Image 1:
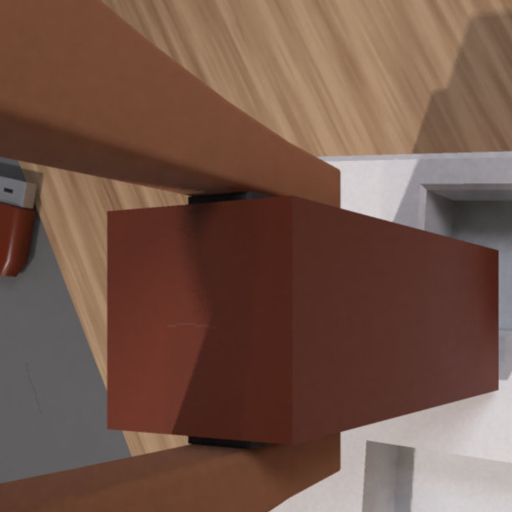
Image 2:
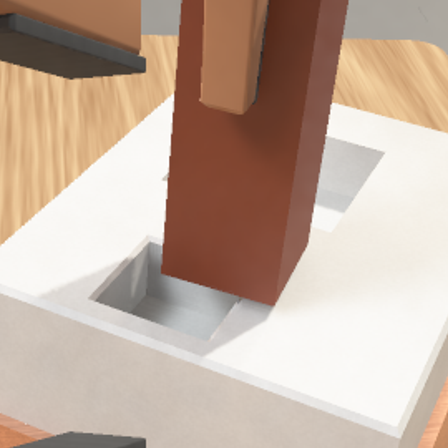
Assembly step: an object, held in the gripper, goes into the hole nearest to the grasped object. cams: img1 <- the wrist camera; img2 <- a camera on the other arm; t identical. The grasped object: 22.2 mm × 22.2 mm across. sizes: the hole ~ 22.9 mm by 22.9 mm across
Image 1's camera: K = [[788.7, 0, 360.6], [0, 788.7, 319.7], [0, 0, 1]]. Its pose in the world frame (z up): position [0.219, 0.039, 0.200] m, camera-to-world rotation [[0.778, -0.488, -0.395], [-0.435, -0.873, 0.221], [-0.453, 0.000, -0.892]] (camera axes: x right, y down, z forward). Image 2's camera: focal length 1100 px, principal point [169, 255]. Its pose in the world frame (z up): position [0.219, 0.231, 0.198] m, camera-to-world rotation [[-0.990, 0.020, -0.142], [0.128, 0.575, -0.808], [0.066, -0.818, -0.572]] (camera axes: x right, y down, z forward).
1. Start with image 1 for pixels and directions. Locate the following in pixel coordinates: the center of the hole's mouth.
[485, 259]
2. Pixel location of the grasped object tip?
[433, 320]
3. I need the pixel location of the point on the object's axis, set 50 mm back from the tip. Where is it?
[263, 320]
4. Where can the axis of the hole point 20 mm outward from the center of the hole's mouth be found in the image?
[440, 249]
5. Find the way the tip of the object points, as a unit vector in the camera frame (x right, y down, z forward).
[0.45, 0.00, 0.89]
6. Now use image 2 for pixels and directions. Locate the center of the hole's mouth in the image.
[176, 284]
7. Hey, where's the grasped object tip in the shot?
[236, 258]
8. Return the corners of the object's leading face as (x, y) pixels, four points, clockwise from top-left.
[202, 216], [307, 244], [274, 306], [160, 273]
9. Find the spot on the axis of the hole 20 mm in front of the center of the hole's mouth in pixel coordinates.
[184, 194]
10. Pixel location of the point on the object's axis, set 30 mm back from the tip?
[253, 119]
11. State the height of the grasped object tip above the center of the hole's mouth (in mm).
2 mm
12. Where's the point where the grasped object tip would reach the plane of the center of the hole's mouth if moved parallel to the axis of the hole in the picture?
[235, 268]
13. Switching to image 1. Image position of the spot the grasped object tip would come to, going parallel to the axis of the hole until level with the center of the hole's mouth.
[438, 320]
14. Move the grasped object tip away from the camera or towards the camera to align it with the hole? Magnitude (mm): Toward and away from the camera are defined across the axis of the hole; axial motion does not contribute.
Towards, 7 mm
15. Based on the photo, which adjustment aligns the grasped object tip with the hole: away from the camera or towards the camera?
Towards
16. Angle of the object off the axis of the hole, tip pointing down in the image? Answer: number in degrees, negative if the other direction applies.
0.0
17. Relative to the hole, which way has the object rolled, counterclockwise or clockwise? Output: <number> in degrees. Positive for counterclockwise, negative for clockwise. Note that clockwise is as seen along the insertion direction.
+4.0
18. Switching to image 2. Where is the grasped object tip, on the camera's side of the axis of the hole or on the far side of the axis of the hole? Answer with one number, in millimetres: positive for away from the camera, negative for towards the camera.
+7
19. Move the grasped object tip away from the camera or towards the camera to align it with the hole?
Towards
